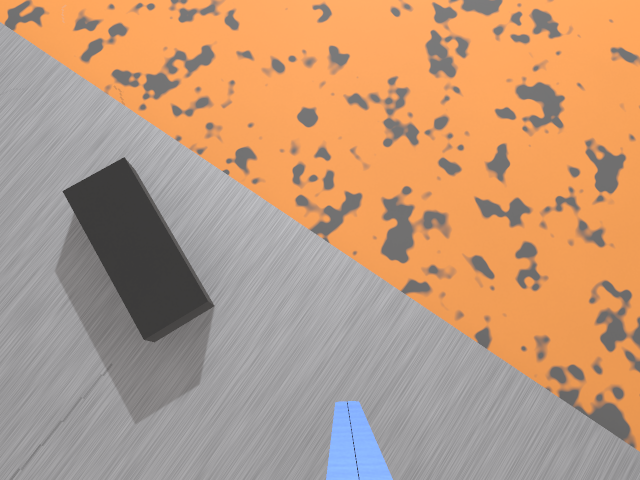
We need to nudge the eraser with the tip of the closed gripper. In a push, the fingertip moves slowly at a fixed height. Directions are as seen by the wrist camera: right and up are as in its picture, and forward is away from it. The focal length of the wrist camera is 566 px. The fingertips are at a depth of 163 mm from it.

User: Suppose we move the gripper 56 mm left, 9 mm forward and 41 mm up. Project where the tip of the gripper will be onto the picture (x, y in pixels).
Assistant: [159, 264]

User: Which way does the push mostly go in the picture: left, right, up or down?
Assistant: left

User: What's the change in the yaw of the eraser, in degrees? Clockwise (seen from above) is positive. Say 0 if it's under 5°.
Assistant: 0

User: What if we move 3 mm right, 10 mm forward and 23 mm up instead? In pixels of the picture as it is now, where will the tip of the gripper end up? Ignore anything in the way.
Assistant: [354, 323]
